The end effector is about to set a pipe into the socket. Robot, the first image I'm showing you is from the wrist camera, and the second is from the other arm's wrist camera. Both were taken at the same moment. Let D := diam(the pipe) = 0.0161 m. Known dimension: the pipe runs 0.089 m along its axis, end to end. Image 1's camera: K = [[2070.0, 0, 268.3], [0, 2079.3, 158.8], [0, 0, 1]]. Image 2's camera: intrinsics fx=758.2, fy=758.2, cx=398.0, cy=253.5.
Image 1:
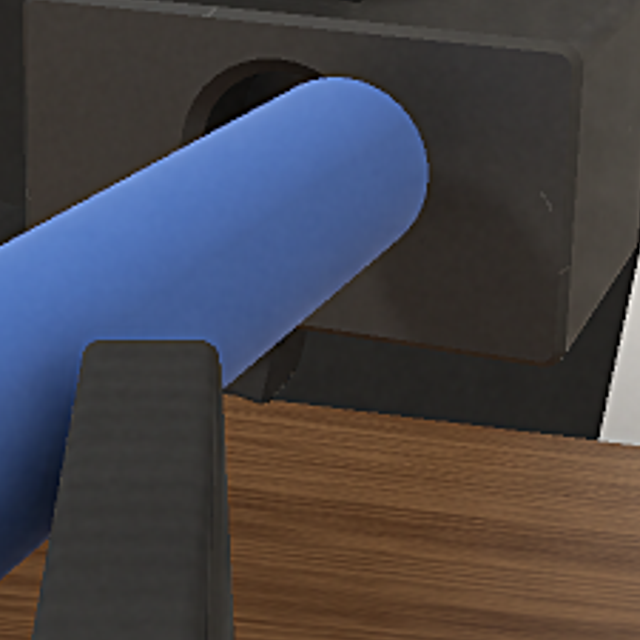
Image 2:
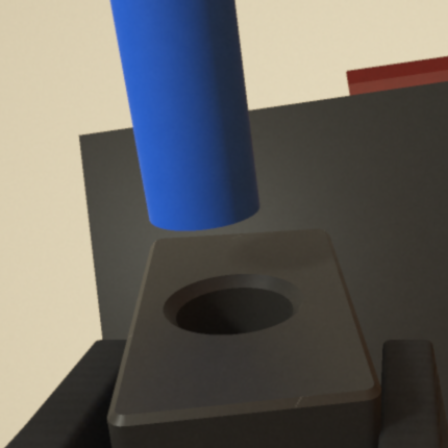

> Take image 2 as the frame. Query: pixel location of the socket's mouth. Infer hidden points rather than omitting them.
(234, 301)

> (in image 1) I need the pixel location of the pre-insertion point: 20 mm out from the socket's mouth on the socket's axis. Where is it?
(193, 222)

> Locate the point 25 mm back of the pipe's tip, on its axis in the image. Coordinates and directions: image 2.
(179, 38)

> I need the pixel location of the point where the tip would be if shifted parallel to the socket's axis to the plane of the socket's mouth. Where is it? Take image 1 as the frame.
(376, 138)

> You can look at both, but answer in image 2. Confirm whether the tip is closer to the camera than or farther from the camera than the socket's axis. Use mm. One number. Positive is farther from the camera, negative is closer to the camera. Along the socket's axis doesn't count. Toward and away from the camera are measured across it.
10.0

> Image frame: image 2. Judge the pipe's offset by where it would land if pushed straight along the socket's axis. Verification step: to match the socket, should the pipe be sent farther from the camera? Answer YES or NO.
NO

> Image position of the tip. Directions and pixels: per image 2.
(205, 211)

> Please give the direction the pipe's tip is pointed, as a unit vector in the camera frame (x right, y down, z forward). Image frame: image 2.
[0.05, 0.92, 0.38]

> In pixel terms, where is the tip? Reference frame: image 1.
(339, 168)

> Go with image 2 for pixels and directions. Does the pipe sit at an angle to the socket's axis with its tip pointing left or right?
right

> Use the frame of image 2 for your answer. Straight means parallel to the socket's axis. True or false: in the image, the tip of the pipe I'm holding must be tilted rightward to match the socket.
False

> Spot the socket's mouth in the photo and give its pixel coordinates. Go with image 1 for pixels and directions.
(276, 161)

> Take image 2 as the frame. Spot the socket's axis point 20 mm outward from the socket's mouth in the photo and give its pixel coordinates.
(223, 167)

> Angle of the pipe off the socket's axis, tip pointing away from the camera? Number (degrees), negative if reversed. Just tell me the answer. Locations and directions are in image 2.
-1

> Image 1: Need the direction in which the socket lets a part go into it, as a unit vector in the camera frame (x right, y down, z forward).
[0.36, -0.26, 0.90]

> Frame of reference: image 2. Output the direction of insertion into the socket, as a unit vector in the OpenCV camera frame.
[-0.01, 0.92, 0.38]

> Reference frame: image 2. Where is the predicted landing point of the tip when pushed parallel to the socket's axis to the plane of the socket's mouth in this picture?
(211, 276)

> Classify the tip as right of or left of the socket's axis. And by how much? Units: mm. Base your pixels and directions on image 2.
left, 3.0 mm

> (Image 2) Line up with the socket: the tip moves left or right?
right

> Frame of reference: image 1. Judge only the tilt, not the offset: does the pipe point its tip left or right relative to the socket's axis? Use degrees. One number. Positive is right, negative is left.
-1
